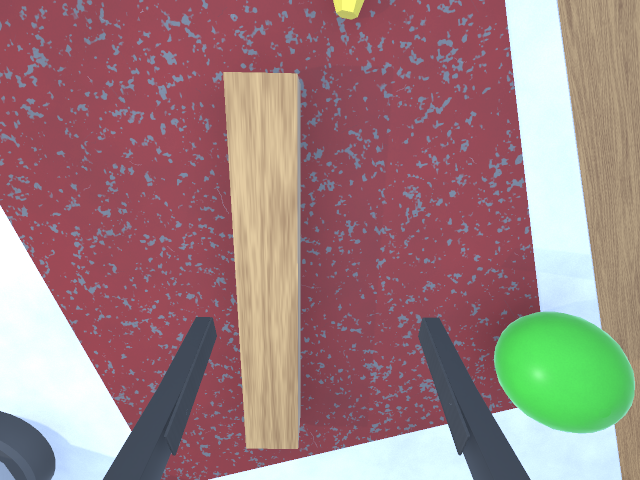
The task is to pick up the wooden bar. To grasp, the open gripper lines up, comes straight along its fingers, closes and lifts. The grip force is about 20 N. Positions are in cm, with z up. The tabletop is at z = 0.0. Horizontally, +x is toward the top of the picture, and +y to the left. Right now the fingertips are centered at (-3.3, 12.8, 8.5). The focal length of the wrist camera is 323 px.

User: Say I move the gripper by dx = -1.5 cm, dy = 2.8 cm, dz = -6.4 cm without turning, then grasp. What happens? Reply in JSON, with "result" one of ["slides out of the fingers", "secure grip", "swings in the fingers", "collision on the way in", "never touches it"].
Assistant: {"result": "secure grip"}

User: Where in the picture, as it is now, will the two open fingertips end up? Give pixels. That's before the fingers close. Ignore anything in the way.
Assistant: (203, 291) and (338, 292)

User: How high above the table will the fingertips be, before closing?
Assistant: 2.1 cm

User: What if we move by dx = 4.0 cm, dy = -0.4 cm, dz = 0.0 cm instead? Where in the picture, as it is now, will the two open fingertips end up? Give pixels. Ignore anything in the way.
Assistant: (216, 228) and (441, 228)

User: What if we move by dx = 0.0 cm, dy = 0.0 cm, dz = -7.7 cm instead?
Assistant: (253, 259) and (382, 260)
